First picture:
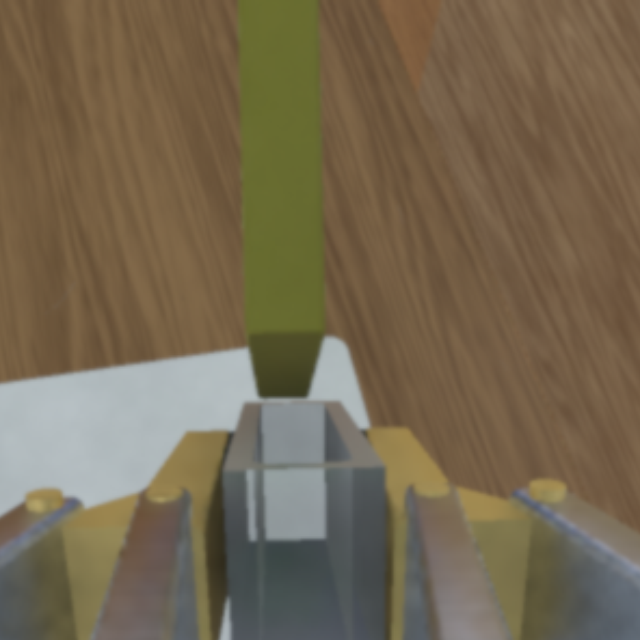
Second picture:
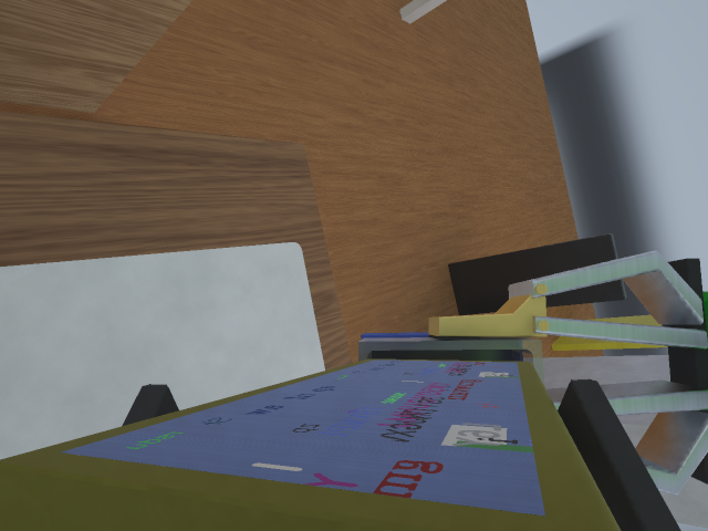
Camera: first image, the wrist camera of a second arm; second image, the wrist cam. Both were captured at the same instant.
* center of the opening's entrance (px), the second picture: (449, 366)
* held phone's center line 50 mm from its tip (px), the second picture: (418, 395)
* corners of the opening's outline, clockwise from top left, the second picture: (367, 350), (532, 349), (534, 383), (367, 383)
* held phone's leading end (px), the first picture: (284, 373)
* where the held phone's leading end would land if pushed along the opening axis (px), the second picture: (441, 371)

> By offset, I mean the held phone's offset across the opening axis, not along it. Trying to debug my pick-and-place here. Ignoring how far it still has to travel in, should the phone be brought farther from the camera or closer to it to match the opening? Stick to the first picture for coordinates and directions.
Closer

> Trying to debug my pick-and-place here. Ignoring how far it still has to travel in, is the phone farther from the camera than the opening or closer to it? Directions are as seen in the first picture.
Farther
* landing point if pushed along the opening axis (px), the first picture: (285, 423)
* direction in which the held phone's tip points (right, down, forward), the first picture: [0.02, 1.00, 0.01]
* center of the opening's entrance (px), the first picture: (296, 426)
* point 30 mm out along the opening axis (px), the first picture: (292, 244)
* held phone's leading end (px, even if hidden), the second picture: (444, 374)

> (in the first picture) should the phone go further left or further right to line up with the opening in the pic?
further right
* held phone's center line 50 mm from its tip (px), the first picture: (277, 85)

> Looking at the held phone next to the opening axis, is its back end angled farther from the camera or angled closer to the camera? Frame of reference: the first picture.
farther

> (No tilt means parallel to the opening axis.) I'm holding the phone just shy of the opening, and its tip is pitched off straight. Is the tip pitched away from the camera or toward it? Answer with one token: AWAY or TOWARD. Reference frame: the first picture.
TOWARD
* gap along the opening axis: 8.8 mm

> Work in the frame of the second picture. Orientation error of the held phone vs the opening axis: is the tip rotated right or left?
right

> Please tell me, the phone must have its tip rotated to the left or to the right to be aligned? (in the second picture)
To the left.
